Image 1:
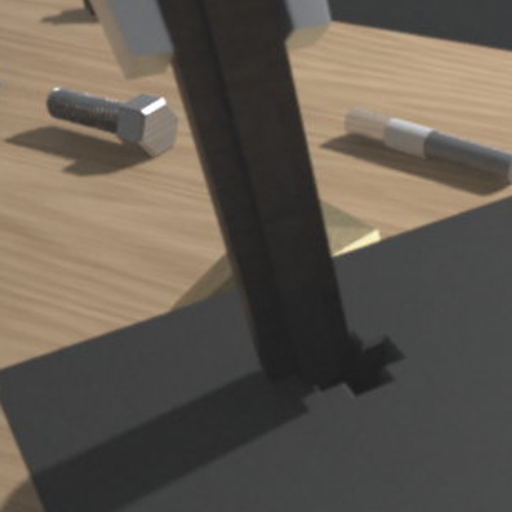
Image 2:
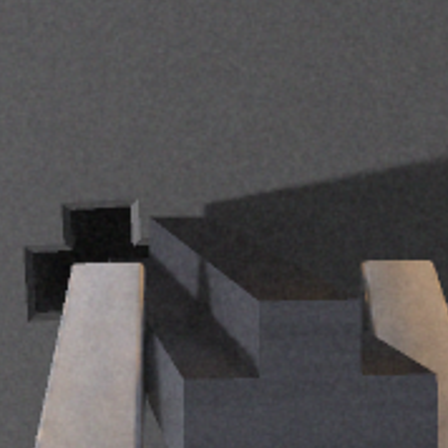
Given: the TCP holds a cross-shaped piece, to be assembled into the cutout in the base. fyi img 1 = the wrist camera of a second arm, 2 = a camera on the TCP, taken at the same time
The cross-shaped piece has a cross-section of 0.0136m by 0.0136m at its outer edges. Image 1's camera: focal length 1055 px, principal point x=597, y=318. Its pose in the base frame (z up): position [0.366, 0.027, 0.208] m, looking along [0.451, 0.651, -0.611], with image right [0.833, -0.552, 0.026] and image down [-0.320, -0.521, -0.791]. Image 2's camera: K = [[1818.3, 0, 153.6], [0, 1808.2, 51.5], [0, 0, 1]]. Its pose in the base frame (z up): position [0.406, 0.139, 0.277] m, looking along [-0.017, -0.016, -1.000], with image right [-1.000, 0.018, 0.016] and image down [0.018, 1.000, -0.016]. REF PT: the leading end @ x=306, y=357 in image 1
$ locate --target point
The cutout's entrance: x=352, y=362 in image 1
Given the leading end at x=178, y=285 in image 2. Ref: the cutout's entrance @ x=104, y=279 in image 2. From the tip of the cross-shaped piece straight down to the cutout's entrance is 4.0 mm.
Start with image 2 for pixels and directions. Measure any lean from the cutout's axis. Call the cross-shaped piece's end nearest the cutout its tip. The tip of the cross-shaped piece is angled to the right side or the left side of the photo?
It is angled to the left side.
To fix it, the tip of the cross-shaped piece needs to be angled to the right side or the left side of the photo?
It needs to be angled to the right side.
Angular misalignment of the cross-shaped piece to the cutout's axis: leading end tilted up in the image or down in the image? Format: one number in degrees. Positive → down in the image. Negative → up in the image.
1
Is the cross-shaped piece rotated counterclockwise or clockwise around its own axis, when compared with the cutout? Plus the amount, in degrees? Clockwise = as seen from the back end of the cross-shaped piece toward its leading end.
3 degrees clockwise
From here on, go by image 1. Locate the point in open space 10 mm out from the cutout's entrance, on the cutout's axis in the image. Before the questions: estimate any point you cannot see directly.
x=345, y=314
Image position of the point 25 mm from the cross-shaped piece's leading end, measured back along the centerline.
x=273, y=230
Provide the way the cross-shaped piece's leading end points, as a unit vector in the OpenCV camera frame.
[0.01, 0.76, 0.65]
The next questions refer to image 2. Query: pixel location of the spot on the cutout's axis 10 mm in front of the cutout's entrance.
x=103, y=290
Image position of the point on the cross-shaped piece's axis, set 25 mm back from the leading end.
x=203, y=312
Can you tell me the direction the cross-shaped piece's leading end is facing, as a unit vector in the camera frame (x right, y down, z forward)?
[-0.07, 0.04, 1.00]
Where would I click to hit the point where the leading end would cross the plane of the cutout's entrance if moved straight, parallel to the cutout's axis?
x=176, y=281
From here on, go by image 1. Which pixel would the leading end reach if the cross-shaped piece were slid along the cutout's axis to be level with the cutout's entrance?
x=310, y=376
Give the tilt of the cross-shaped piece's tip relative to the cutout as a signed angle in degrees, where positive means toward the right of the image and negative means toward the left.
+3°
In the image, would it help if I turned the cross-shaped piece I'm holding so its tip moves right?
No
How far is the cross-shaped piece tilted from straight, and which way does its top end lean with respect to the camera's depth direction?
2 degrees, top end toward the camera
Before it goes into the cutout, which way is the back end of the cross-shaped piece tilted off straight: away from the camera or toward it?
The back end is tilted 2° toward the camera.
